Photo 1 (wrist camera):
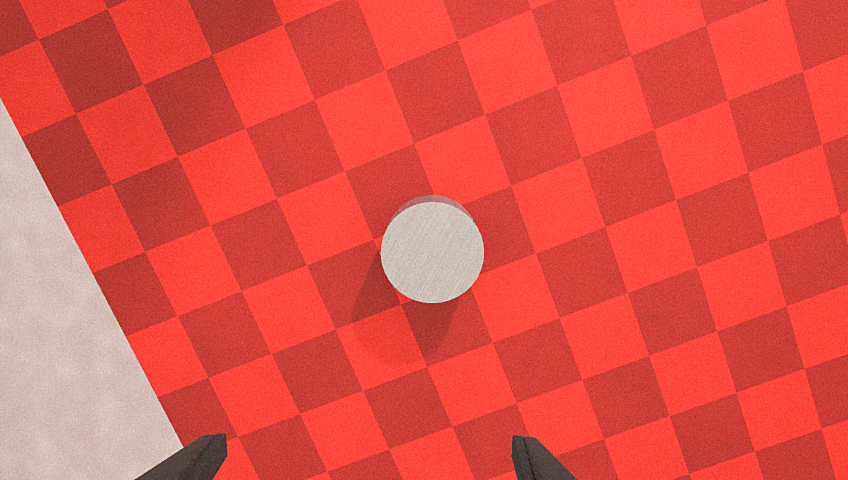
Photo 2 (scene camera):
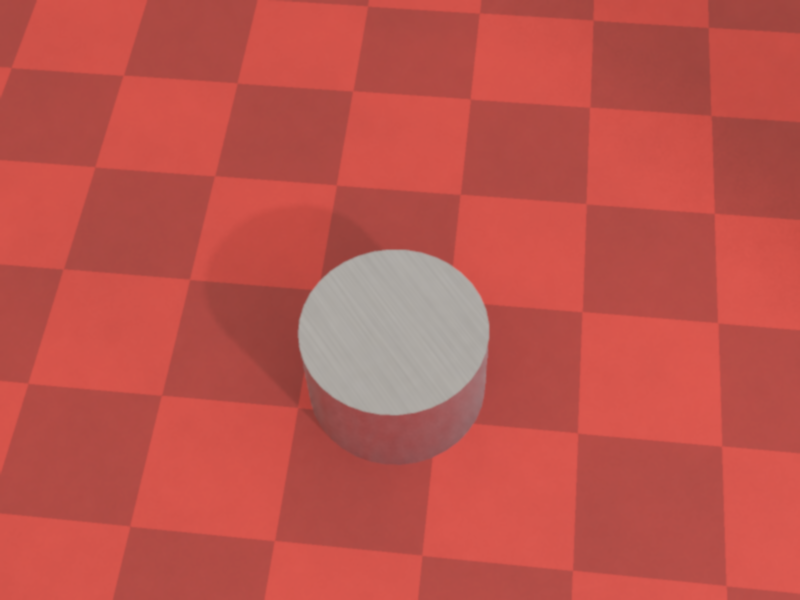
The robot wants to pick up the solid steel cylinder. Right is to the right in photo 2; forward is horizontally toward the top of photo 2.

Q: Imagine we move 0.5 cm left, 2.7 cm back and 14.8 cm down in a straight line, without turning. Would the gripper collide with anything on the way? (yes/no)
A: no
